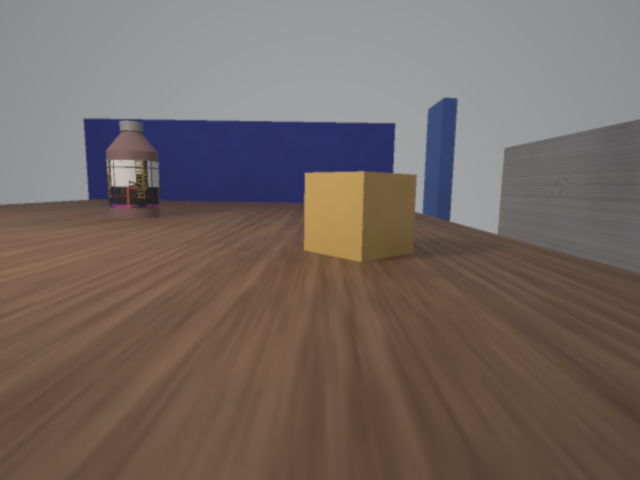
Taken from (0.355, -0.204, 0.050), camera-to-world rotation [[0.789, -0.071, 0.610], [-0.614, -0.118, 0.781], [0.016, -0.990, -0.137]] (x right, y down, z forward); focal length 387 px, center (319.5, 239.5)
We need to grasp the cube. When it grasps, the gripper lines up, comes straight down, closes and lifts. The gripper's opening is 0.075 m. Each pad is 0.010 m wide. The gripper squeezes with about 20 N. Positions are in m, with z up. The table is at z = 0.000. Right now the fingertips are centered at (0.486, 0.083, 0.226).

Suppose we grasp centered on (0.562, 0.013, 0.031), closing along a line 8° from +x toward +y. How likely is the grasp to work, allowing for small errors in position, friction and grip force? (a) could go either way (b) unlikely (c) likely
c
